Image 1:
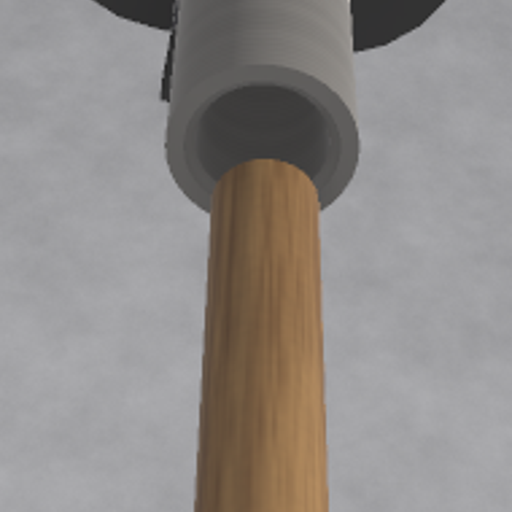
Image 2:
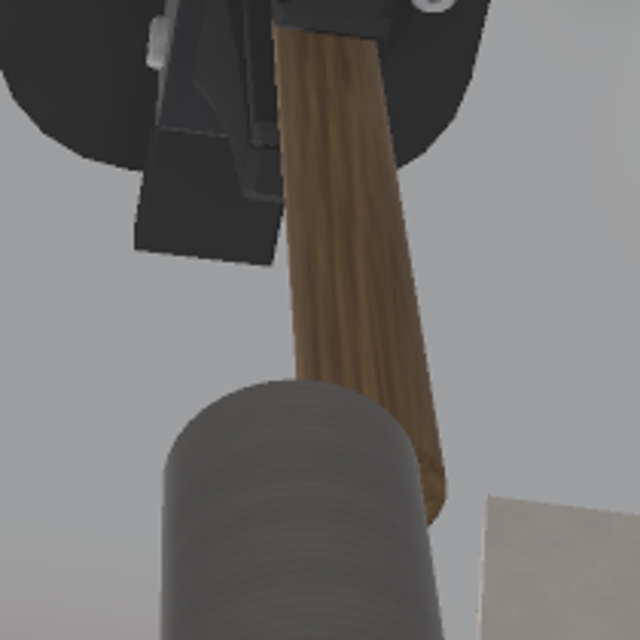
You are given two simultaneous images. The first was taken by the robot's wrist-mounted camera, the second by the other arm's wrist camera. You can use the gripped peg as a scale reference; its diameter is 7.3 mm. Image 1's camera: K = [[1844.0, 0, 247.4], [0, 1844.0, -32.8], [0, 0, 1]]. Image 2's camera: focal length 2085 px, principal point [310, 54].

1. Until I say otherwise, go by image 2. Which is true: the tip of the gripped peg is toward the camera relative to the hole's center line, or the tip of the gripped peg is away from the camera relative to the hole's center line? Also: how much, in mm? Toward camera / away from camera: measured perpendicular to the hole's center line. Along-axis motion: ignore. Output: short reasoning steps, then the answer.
Image 2: tip at [375, 492], hole at [291, 483]
Image 1: tip at [265, 203], hole at [262, 147]
Let g be the gap along the axis, d the offset away from image 2's camera, and s the offset to the right in image 2
s ≈ 4.2 mm
In image 2 it looks -0.8 mm out along the axis: 0.64 g - 0.77 d + 0.02 s = -0.8
In image 1 it looks 0.3 mm across the axis (right is positive): 0.97 d - 0.23 s = 0.3
Solving: g = 0.2 mm, d = 1.3 mm
Final answer: 1.3 mm away
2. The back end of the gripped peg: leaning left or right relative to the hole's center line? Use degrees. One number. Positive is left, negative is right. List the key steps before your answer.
Tip at [375, 492]
50 mm back along its center line: [324, 37]
If it were straight, that would be at [321, 35]
The difference has a component of 2.4 px right
At about 13.9 px/mm, that's 2.4 / 13.9 = 0.2 mm
Its back end leans asin(0.2 / 50) = 0° that way
Final answer: 0
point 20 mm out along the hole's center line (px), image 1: [258, 342]
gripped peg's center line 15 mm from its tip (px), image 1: [263, 349]
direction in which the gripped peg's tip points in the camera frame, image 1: [0.01, -0.47, 0.88]
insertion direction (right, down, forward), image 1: [0.02, -0.47, 0.88]
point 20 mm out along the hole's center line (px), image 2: [276, 261]
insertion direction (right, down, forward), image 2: [0.05, 0.47, -0.88]
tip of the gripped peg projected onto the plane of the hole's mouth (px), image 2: [376, 494]
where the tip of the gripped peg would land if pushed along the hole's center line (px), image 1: [265, 202]
